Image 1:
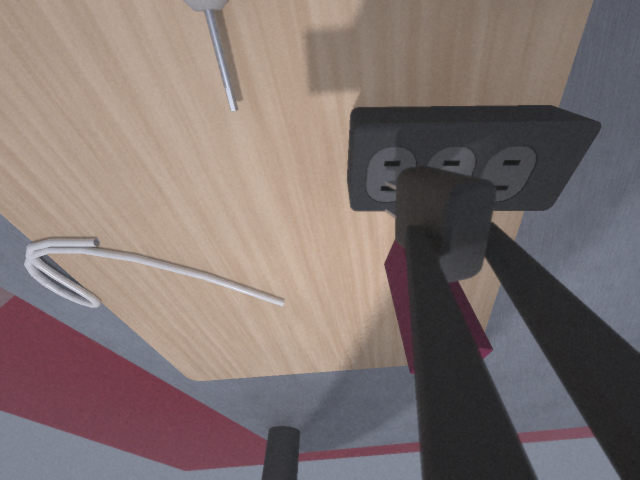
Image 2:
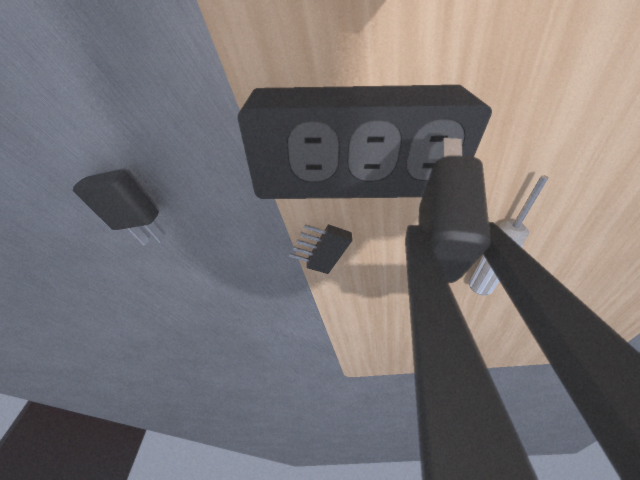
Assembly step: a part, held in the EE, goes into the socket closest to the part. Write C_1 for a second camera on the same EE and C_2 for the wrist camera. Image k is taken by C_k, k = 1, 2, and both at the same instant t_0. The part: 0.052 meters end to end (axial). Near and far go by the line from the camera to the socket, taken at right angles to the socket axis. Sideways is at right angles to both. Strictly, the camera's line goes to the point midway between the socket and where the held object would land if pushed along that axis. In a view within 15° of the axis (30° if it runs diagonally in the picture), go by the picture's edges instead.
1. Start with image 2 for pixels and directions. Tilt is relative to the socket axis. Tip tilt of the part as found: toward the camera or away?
As found, the tip is tilted 2.3° toward the camera.

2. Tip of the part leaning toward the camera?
Yes

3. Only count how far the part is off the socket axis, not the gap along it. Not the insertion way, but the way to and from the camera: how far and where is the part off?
3.2 mm too close to the camera

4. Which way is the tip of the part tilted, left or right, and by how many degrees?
Right, 19.9 degrees

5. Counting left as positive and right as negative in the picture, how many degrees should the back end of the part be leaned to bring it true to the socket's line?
-19.9°

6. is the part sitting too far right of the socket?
yes

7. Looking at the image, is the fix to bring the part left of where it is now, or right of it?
The fix is to bring it left.
